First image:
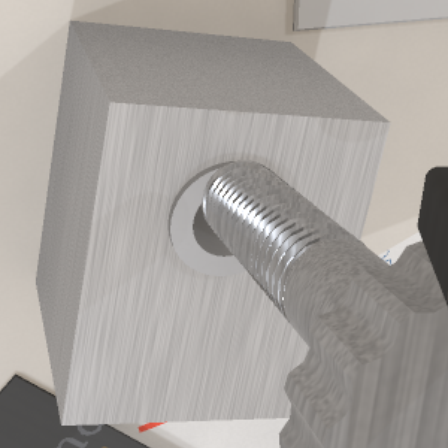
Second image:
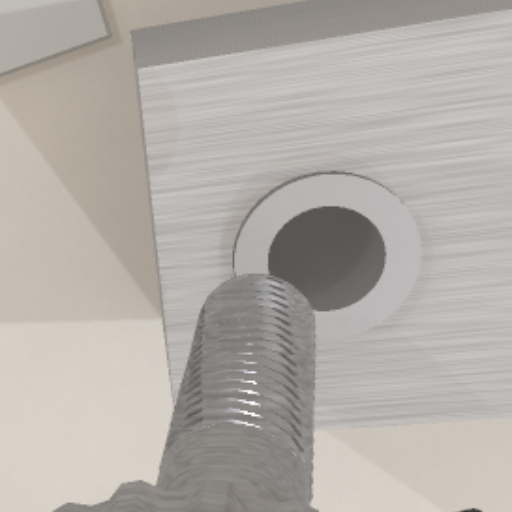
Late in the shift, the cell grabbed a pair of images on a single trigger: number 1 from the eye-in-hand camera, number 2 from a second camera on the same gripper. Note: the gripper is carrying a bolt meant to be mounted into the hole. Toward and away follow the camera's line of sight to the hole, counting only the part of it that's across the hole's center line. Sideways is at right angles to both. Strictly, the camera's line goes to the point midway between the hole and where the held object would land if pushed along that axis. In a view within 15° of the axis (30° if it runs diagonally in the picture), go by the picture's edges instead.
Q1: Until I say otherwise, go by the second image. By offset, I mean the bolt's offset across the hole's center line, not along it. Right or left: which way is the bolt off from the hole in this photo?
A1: It's off to the left.
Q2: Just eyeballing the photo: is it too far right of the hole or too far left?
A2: It's too far left.
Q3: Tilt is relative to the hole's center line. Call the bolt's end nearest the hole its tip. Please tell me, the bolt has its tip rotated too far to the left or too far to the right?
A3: Too far to the right.
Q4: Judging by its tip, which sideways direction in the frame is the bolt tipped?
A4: Right
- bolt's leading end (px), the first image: (240,198)
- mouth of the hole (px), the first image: (230,222)
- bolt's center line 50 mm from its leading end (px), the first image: (407,363)
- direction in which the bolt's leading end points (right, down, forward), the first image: [-0.23, -0.18, 0.96]
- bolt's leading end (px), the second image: (256,322)
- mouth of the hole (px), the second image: (326,259)
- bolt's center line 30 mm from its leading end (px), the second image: (236,462)
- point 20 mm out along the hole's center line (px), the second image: (363,319)
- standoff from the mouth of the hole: 9.6 mm
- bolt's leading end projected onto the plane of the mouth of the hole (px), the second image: (246,294)
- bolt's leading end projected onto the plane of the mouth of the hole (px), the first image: (221,170)
